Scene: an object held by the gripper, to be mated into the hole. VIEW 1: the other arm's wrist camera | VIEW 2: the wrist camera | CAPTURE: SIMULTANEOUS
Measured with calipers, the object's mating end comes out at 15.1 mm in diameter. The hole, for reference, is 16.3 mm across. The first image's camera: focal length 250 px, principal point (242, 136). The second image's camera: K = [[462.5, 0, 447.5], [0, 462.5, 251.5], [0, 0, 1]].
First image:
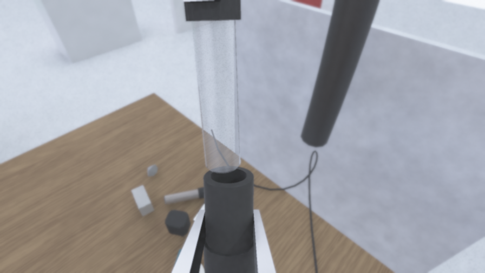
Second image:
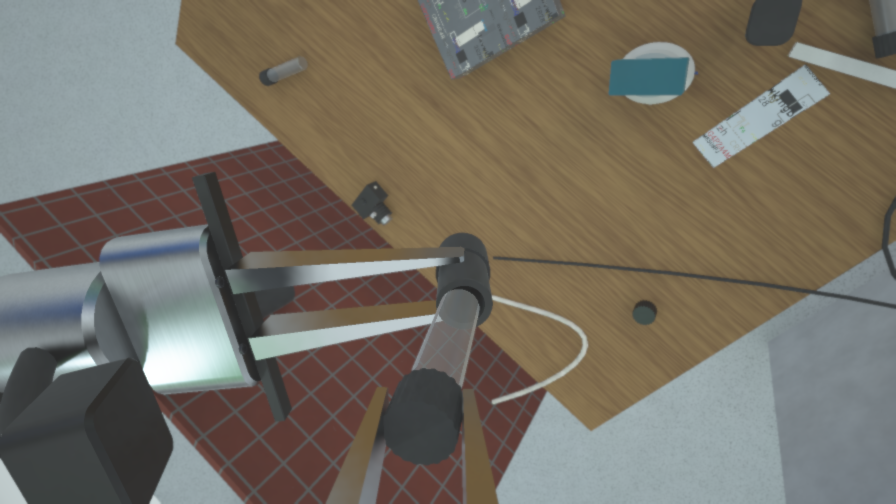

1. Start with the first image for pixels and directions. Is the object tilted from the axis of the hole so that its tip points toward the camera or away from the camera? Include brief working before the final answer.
If it were straight, the object would be seen about 68° from end-on
It's seen about 60° from end-on
Its tail end leans 68 - 60 = 8° toward the camera, so its tip points away from the camera
Final answer: away
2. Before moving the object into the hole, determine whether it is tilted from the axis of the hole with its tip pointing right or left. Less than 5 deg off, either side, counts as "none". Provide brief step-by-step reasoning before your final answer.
Tip at (223, 164)
50 mm back along its center line: (215, 42)
If it were straight, that would be at (220, 42)
The difference has a component of 5.0 px left
At about 2.73 px/mm, that's 5.0 / 2.73 = 1.8 mm
Its tail end leans asin(1.8 / 50) = 2° that way, so its tip points right
Final answer: none
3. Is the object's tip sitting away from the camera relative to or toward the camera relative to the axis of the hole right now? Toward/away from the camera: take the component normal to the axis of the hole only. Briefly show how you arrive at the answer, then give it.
The first image: tip at (223, 164), hole at (228, 175)
The second image: tip at (459, 306), hole at (464, 304)
Let g be the gap along the axis, d the offset away from the first image's camera, and s the offset to the right in the first image
s ≈ -2.3 mm
In the first image it looks 4.5 mm out along the axis: 0.91 g + 0.41 d = 4.5
In the second image it looks -1.7 mm across the axis (right is positive): 0.98 d + 0.18 s = -1.7
Solving: g = 5.5 mm, d = -1.3 mm
Final answer: toward
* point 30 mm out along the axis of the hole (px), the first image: (227, 108)
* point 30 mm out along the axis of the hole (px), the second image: (466, 343)
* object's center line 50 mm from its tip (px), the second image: (435, 382)
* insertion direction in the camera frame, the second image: [0.01, -0.33, 0.94]
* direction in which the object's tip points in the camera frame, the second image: [0.16, -0.32, 0.93]
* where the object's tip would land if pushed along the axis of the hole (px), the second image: (459, 300)
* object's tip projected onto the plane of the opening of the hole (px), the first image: (223, 176)
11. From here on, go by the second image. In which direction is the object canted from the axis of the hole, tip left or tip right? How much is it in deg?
right, 9 deg
